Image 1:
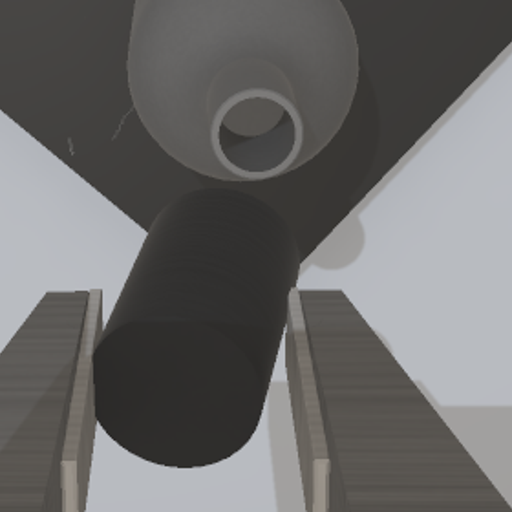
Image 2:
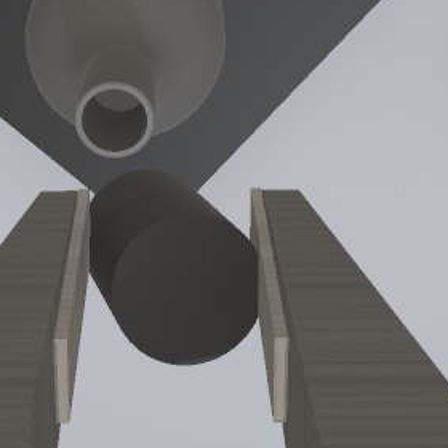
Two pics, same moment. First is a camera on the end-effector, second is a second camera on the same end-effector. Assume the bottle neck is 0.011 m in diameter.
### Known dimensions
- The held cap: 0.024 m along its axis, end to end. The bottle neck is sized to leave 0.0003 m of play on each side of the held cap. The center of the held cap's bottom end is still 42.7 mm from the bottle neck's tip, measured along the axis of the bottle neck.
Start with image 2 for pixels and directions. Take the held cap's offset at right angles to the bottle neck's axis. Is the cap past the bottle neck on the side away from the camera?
No
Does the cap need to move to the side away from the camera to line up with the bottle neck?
Yes
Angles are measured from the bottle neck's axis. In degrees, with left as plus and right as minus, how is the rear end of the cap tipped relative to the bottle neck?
-10°
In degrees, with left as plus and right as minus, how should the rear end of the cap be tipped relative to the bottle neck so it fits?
+10°
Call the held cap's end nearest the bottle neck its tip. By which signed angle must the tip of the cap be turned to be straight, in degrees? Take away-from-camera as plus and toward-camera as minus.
-12°
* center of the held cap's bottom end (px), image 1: (222, 256)
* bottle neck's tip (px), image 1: (257, 134)
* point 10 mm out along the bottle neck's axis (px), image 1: (261, 156)
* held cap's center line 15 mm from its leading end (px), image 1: (193, 339)
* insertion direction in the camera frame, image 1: [-0.01, -0.32, 0.95]
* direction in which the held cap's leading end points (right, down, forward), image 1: [0.19, -0.48, 0.86]
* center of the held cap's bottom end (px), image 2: (145, 235)
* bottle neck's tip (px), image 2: (114, 120)
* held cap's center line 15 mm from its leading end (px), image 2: (171, 268)
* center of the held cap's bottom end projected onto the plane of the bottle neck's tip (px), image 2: (152, 112)
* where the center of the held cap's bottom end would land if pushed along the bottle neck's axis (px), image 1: (212, 145)
